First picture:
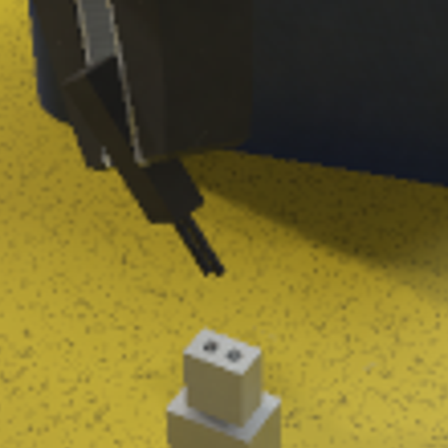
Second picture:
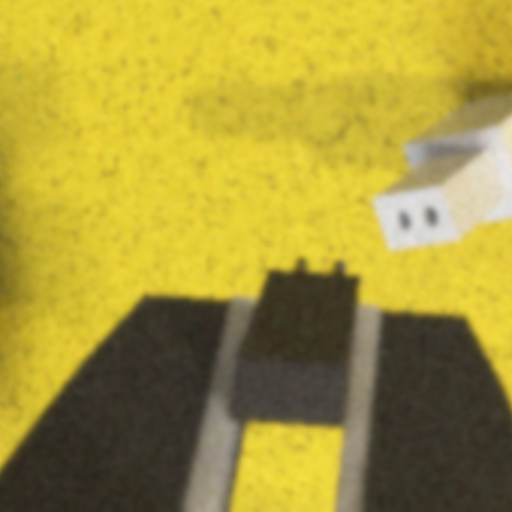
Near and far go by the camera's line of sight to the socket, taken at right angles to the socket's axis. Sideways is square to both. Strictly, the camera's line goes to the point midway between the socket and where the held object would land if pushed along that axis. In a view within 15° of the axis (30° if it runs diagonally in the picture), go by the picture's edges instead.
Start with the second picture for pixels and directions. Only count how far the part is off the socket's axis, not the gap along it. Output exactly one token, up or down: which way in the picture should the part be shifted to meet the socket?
down
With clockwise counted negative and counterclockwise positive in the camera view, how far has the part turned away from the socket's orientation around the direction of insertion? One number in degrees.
-23°
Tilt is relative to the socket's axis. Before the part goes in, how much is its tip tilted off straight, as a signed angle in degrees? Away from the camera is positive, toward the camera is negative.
+33°
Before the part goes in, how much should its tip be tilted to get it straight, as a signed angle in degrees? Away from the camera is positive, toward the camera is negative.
-33°
